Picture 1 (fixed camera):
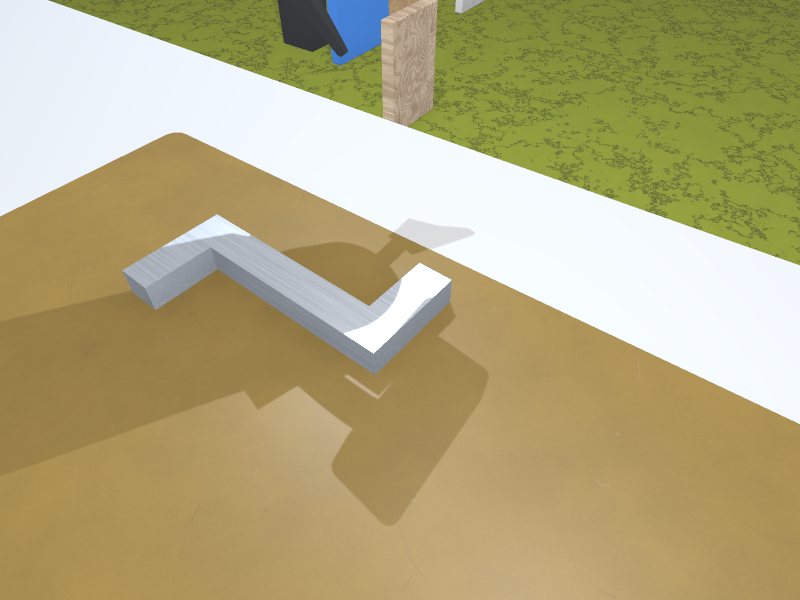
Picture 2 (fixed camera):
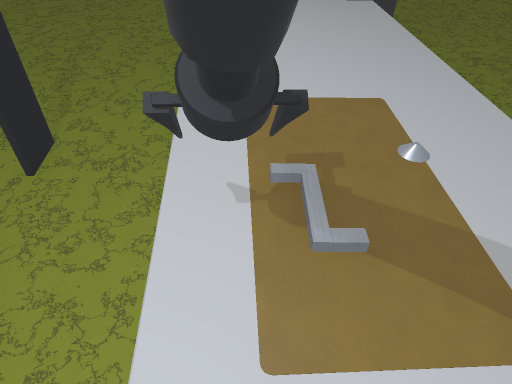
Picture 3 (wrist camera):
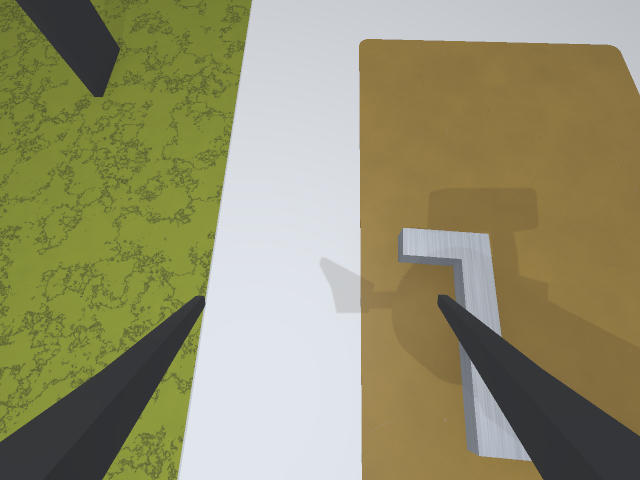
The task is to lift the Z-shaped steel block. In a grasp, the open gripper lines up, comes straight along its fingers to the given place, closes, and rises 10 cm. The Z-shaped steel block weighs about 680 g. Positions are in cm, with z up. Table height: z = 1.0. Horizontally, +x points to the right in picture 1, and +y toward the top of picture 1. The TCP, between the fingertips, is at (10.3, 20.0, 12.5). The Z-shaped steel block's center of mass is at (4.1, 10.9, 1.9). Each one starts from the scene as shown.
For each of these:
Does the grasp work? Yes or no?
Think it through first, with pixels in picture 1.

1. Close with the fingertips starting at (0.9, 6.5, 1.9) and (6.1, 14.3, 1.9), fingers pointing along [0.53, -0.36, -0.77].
Open fingertips: (211, 346) and (329, 246)
Their height above the table: 0.9 cm
Way in: clear.
The fingers overlap it by 1.2 cm from their tips.
Width at the pads: 2.2 cm
Once gripped, the pads press on it head-on.
Weight: about 680 g
Center of mass: (287, 286)
The pads can hold that.
Answer: Yes

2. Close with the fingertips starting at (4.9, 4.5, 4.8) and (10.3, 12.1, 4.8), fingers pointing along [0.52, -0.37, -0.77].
Open fingertips: (274, 342) and (399, 231)
Their height above the table: 3.8 cm
Way in: clear.
Between the pads: nothing. They close 2.5 cm short of it.
Answer: No

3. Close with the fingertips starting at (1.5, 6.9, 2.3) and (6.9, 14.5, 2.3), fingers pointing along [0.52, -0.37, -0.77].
Open fingertips: (223, 336) and (343, 238)
Their height above the table: 1.3 cm
Way in: clear.
The fingers overlap it by 0.7 cm from their tips.
Width at the pads: 2.1 cm
Once gripped, the pads press on it head-on.
Weight: about 680 g
Center of mass: (287, 286)
The pads can hold that.
Answer: Yes
